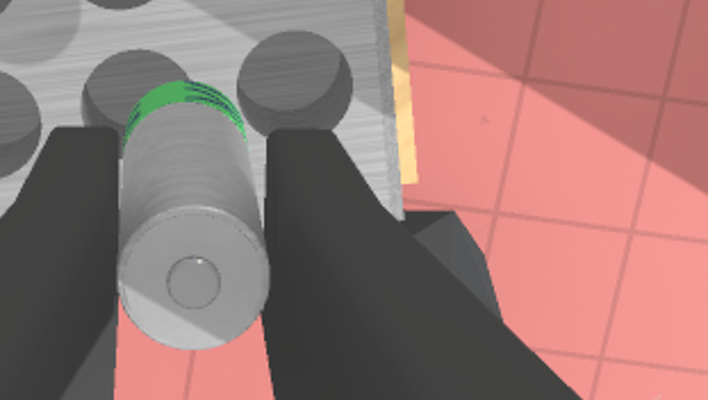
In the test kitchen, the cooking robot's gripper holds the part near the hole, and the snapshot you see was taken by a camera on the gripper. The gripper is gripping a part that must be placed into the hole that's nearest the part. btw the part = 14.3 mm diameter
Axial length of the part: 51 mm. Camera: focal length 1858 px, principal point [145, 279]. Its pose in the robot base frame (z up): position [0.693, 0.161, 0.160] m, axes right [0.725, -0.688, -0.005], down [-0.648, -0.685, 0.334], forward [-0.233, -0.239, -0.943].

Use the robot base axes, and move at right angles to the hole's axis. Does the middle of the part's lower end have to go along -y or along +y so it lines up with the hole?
+y
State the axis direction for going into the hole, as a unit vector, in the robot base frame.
[0.00, 0.00, -1.00]
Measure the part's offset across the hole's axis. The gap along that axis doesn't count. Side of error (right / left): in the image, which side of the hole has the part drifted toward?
Right
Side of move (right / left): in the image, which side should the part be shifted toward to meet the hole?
Left
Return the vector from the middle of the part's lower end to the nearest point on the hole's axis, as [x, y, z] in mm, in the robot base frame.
[-4.3, 3.6, 0.0]
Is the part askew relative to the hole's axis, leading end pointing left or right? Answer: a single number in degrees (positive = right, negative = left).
-0.1
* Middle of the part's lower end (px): [184, 138]
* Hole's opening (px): [138, 106]
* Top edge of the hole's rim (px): [138, 49]
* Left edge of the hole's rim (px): [80, 106]
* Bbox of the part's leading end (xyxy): [124, 79, 245, 196]
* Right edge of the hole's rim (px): [196, 106]
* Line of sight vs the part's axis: 15.2 degrees
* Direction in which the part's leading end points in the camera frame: [0.00, -0.33, 0.94]
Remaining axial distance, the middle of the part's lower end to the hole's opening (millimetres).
Hard to tell when looking along the axis: about 13 to 38 mm. A side view would help.
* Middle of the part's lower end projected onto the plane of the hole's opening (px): [182, 103]
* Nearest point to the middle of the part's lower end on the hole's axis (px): [137, 141]
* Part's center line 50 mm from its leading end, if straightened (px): [193, 280]
